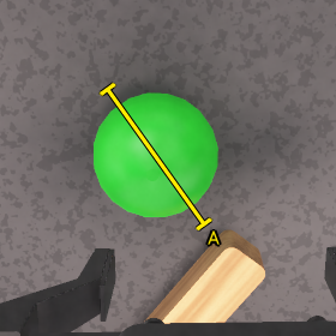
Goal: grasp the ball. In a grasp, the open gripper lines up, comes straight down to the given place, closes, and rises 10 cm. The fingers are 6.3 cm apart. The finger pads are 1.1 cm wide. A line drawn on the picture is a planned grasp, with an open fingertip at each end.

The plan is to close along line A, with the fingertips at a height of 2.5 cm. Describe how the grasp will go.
It's held firmly, and lifts cleanly.
